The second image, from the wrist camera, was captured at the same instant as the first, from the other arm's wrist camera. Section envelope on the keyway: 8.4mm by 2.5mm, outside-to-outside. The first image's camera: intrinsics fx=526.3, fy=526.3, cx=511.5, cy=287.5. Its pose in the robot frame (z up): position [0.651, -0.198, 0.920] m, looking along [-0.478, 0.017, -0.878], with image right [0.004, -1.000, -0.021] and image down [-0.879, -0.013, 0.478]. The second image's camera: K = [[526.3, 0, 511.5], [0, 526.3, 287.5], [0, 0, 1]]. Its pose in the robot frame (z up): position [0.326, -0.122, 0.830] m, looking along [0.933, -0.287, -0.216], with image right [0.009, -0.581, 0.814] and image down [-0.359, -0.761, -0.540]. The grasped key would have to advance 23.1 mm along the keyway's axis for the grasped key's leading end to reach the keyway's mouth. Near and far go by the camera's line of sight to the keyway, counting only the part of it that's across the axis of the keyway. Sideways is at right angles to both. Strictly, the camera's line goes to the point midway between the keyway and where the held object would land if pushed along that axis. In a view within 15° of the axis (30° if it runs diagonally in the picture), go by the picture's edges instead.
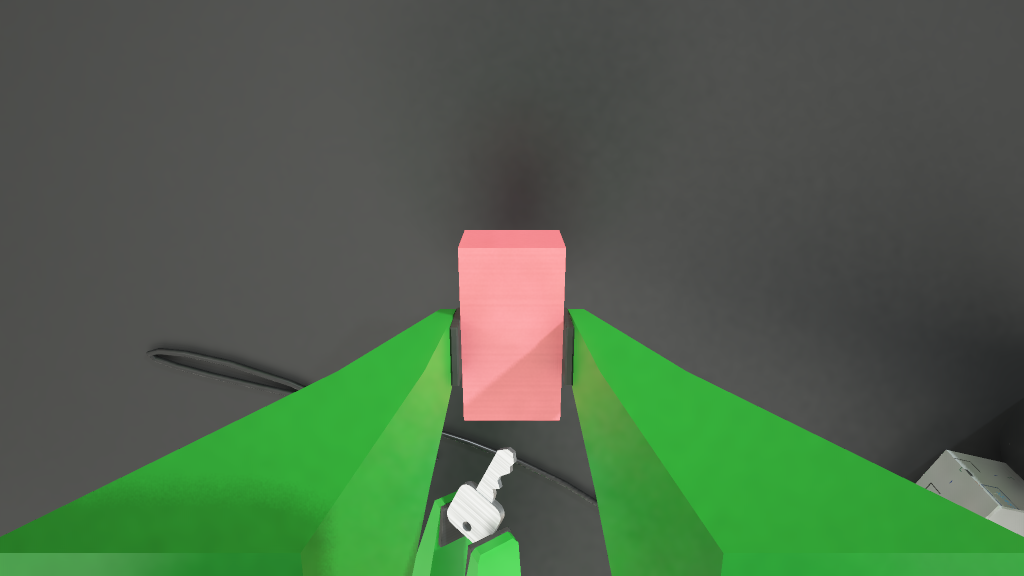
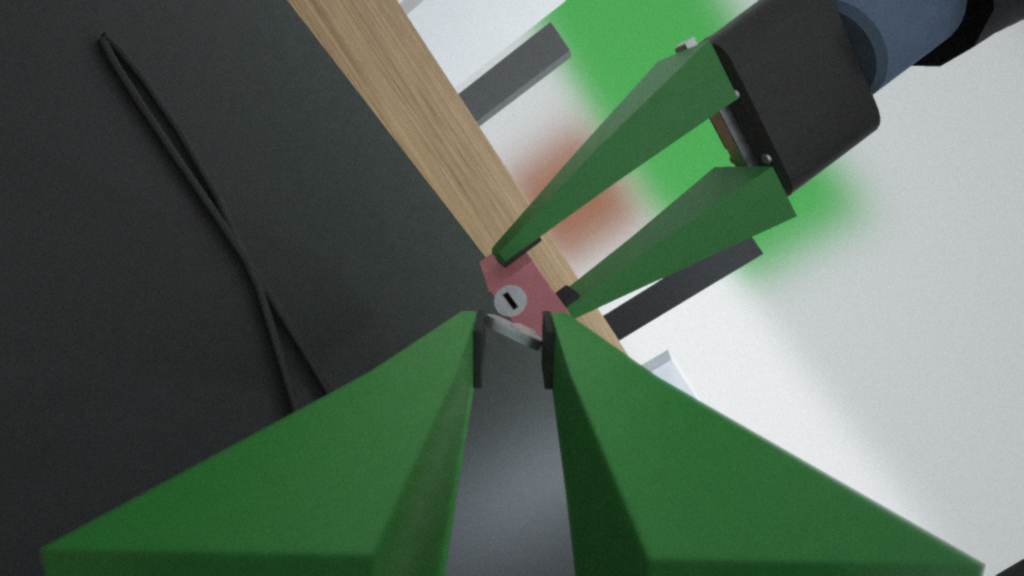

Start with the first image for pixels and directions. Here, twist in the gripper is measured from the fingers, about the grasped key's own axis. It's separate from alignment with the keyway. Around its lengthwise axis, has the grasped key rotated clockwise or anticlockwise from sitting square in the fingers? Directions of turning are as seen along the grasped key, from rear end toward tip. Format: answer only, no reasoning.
clockwise
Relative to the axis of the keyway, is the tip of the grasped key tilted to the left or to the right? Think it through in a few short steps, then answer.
Tip at x=511, y=450
30 mm back along its center line: x=477, y=509
If it were straight, that would be at x=511, y=517
The difference has a component of 33.7 px to the left
At about 2.66 px/mm, that's 33.7 / 2.66 = 12.7 mm
Its rear end leans asin(12.7 / 30) = 25° that way, so its tip points to the right
=> right
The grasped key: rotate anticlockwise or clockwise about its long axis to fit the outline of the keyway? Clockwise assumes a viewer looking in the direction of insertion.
clockwise
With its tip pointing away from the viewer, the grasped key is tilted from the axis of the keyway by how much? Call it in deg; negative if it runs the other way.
-3
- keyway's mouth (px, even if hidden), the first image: x=493, y=392
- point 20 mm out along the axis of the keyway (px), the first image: x=494, y=442
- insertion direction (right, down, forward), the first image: [0.00, -0.95, -0.33]
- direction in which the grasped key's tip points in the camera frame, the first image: [0.42, -0.84, -0.33]
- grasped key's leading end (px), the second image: x=527, y=330
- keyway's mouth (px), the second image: x=510, y=300
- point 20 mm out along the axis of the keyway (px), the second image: x=517, y=316
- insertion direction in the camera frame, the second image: [-0.13, -0.27, 0.95]
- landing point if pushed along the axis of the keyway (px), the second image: x=519, y=311
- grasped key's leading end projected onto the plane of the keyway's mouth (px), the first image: x=511, y=393
